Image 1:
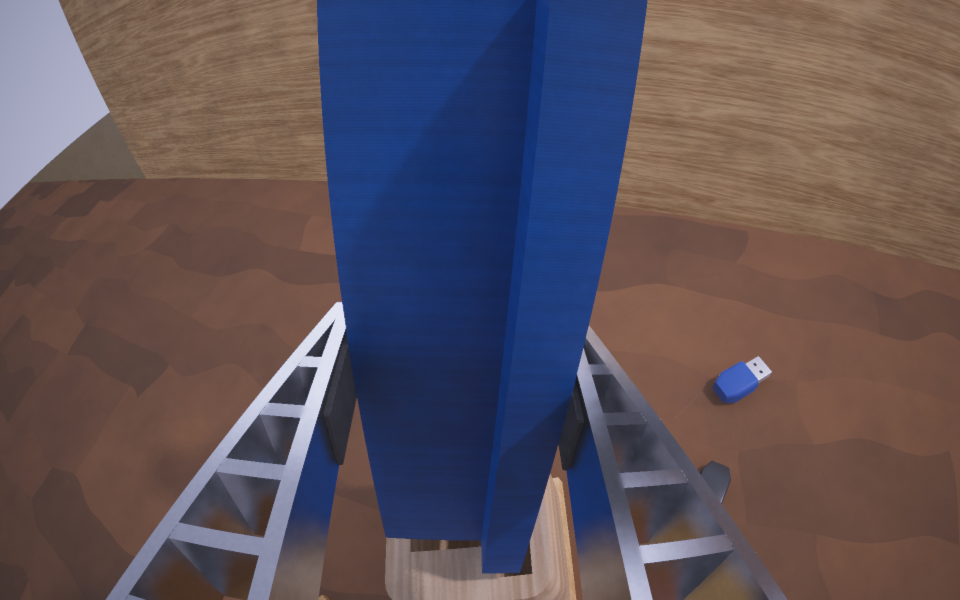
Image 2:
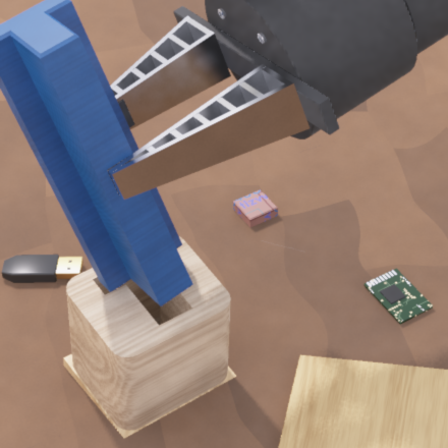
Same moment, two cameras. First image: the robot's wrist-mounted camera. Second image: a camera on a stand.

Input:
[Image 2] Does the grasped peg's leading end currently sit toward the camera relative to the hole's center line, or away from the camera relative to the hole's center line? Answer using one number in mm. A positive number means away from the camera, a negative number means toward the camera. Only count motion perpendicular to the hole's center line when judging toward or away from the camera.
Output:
-1.5
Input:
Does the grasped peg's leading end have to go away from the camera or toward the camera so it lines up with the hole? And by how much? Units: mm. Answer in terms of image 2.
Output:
Away, 1.5 mm
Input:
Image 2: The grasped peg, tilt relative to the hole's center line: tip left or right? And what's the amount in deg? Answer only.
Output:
Right, 19°
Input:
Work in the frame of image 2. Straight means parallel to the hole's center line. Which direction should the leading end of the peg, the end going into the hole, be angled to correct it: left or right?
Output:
left
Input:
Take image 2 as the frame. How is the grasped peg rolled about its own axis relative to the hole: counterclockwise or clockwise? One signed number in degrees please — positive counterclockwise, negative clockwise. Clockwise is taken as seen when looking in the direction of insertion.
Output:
0
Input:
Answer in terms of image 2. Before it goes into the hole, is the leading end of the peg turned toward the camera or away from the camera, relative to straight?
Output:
toward
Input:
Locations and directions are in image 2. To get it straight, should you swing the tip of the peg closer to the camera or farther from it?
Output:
farther
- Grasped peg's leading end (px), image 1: (451, 517)
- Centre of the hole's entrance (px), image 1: (467, 522)
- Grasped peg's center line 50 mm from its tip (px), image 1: (453, 415)
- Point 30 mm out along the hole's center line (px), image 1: (436, 492)
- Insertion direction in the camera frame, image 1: [0.26, 0.65, 0.71]
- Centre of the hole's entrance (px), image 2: (152, 288)
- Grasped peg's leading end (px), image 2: (157, 278)
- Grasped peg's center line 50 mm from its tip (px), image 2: (118, 197)
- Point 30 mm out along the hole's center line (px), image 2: (152, 246)
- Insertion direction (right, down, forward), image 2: [-0.17, 0.71, 0.69]
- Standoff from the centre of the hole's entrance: 9.3 mm
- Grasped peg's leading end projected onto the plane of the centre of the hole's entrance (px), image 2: (157, 290)
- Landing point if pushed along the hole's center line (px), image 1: (460, 525)
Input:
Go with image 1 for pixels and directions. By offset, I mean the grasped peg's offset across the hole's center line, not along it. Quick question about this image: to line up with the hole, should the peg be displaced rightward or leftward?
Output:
It should be displaced rightward.
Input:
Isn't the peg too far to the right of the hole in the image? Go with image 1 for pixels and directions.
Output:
No
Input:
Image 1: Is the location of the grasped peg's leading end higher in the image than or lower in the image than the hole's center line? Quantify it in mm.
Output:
Lower, 1.0 mm
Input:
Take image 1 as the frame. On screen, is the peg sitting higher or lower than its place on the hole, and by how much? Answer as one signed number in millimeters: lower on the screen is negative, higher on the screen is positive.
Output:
-1.0 mm
